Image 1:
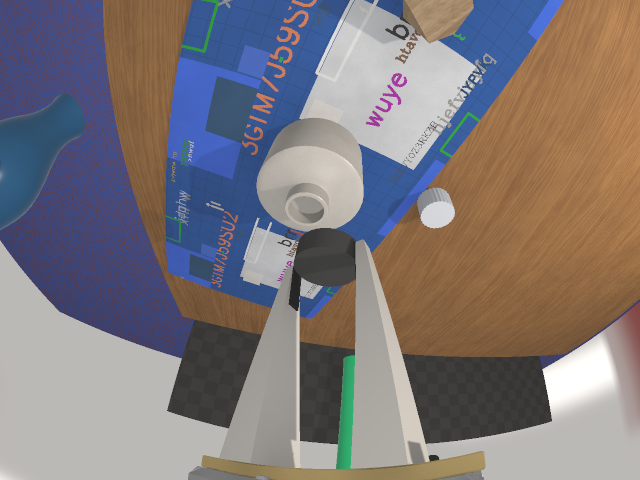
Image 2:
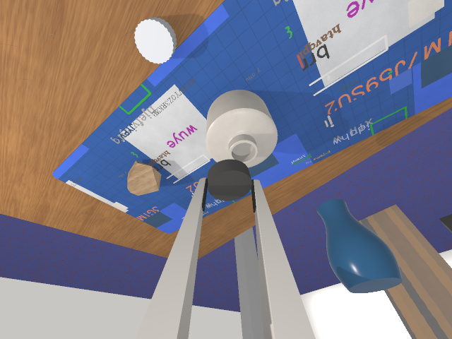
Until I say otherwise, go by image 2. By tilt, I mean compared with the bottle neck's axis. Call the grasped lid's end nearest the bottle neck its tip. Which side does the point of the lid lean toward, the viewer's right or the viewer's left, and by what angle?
The viewer's left, 2.9°
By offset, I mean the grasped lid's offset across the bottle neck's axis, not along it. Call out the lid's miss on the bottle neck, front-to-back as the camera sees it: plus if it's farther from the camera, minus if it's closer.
-7.9 mm
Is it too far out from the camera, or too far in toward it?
Too far in toward the camera, 7.9 mm.
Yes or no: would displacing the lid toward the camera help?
No
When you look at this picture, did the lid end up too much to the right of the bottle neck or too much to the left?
left
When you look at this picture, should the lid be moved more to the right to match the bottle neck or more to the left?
right
